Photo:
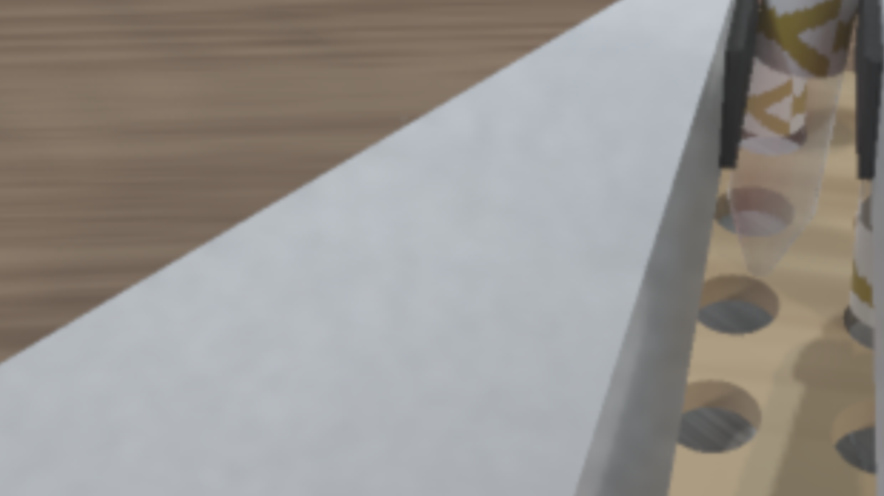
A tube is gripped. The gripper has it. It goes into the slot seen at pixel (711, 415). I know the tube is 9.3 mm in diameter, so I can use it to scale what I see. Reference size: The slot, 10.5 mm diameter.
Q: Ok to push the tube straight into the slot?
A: Not yet. Swing the tube's top 7° left and 6° closer to the camera, pivoting on its tip. Move the tube 0.0041 m left and 0.0057 m closer to the camera. Then push it straight in.
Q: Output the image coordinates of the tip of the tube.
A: [758, 270]
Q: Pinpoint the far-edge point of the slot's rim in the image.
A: [713, 379]
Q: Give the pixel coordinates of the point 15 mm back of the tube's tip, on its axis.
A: [782, 143]
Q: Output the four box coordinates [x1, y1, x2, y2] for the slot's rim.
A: [661, 379, 761, 453]
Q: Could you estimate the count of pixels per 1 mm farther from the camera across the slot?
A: 7.0
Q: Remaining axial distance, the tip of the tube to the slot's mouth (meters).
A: 0.0146 m
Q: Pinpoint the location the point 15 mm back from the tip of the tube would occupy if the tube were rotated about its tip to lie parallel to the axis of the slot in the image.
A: [765, 150]
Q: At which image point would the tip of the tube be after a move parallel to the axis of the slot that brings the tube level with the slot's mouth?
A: [752, 379]
